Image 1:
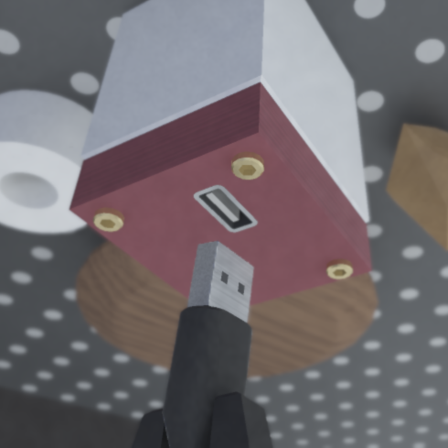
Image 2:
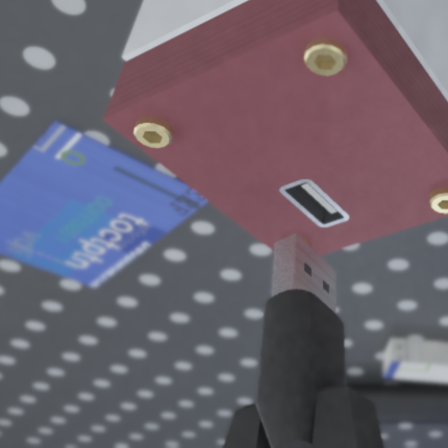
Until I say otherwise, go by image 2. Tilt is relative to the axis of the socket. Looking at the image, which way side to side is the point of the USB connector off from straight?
Left

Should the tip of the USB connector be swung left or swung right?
It should be swung right.

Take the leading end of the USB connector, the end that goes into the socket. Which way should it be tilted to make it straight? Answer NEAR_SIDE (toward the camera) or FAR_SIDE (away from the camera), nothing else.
NEAR_SIDE

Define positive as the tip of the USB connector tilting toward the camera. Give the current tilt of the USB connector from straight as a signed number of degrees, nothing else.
-10

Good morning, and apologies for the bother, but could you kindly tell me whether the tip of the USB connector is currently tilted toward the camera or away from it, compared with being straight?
Away

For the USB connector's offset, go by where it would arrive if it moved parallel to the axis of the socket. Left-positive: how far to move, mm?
-0.7 mm
